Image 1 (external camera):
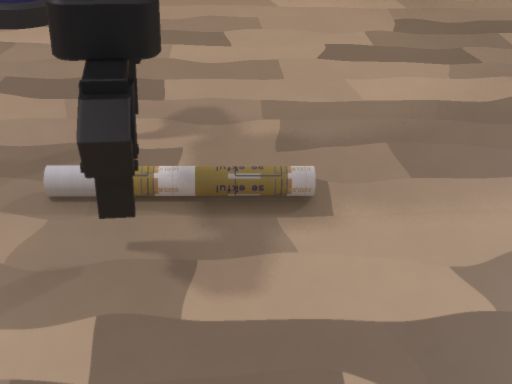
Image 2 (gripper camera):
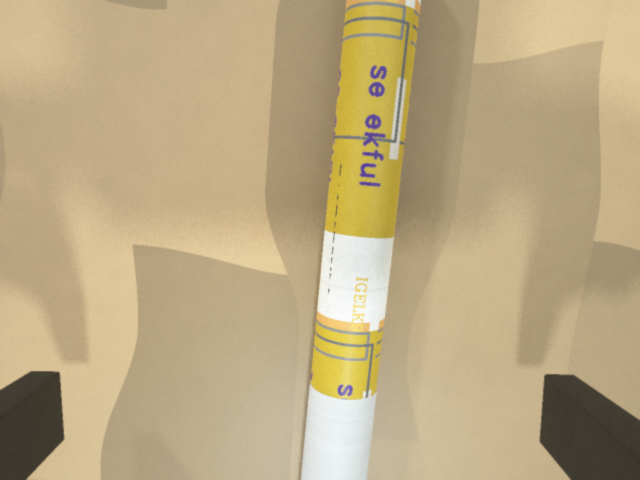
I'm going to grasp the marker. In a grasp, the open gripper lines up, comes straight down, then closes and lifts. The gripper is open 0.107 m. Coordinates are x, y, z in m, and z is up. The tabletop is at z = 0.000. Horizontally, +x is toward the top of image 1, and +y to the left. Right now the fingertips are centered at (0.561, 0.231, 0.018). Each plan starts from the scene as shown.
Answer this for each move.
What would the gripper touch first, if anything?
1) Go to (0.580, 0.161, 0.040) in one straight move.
Nothing
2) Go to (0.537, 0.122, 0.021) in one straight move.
Nothing
